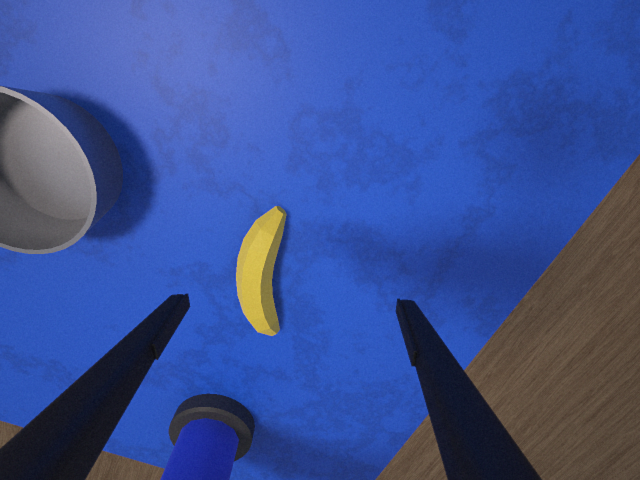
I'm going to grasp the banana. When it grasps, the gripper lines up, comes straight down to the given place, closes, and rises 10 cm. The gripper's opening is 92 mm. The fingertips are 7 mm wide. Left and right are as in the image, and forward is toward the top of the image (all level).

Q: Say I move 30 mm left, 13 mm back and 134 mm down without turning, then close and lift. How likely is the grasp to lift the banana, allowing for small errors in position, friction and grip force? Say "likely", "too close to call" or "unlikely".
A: unlikely
